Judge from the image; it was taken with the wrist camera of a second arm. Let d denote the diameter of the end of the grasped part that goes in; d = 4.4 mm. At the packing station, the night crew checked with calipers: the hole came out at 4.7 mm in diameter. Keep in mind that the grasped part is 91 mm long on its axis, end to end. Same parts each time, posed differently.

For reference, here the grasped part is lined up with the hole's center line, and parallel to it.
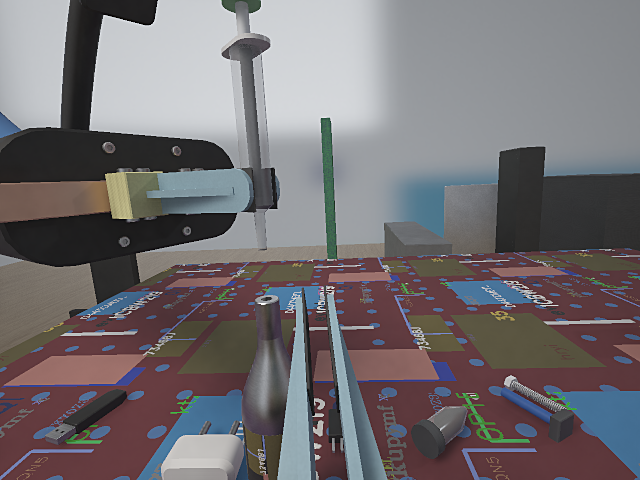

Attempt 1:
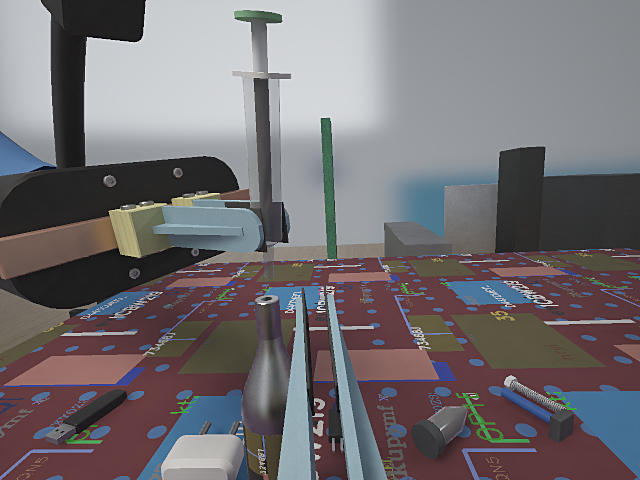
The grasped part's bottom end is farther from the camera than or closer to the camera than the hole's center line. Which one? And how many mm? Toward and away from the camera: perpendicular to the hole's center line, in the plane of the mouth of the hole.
0.8 mm farther

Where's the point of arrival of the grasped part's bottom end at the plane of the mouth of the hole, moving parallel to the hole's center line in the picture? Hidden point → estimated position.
(270, 297)

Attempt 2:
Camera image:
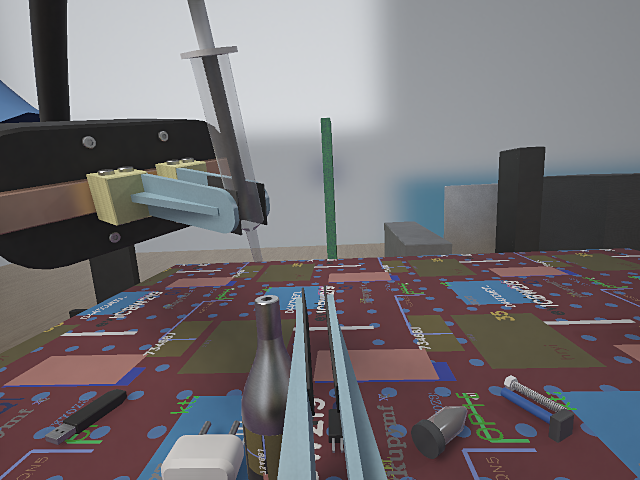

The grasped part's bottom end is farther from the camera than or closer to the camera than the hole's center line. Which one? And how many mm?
2.1 mm farther

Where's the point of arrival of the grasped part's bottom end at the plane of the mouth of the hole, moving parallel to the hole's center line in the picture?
(261, 297)

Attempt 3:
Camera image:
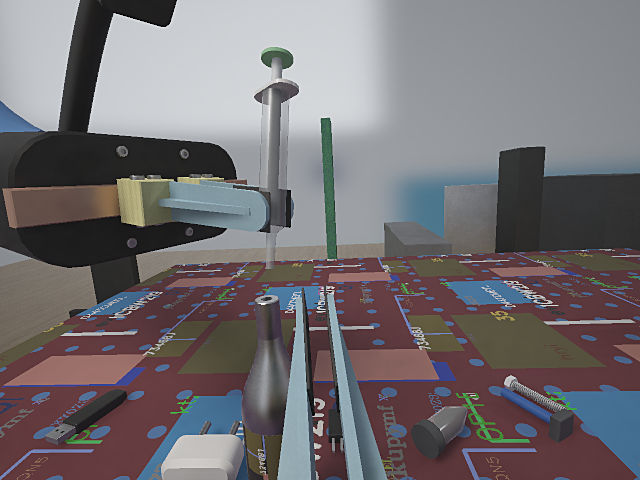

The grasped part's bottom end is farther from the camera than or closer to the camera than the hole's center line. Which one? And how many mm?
1.8 mm farther

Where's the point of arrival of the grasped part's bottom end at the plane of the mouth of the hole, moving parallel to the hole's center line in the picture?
(272, 296)

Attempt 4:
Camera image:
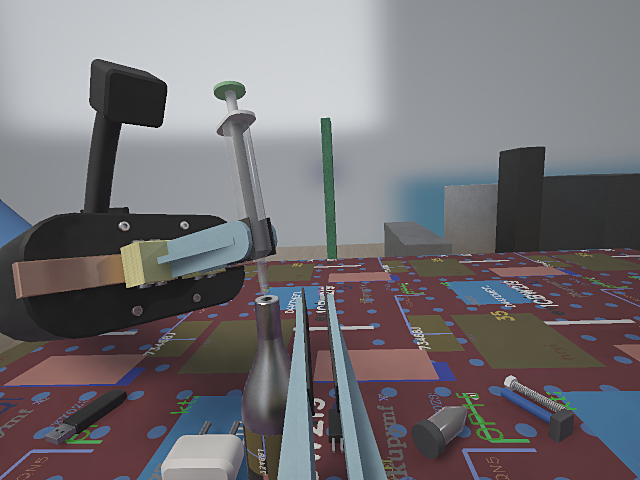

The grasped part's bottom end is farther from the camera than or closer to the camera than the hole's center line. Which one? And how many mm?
3.0 mm farther

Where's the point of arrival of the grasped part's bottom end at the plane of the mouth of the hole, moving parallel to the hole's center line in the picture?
(266, 296)

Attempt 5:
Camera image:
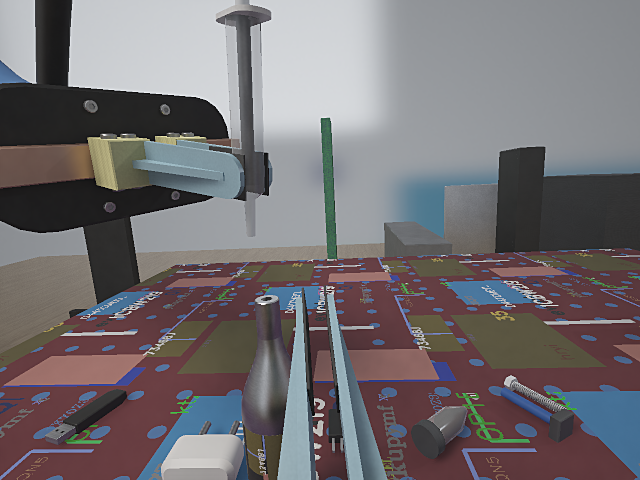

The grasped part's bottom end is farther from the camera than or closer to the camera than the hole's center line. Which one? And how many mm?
1.0 mm farther

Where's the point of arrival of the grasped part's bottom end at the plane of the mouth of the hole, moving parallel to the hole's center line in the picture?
(257, 299)

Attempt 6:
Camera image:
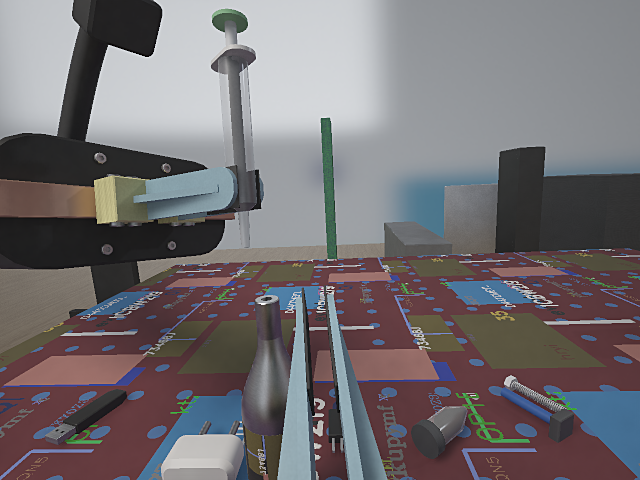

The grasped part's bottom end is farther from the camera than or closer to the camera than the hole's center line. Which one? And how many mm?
3.8 mm farther

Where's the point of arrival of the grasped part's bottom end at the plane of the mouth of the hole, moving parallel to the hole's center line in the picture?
(250, 297)

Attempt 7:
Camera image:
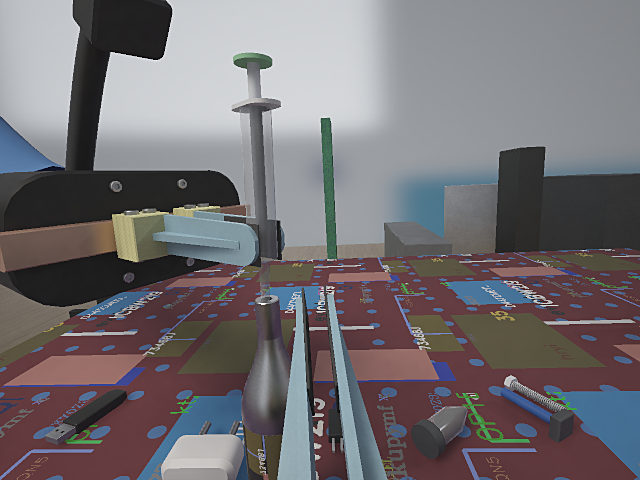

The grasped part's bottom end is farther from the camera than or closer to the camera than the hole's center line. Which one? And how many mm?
1.1 mm closer

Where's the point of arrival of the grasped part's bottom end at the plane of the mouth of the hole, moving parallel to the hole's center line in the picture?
(265, 299)
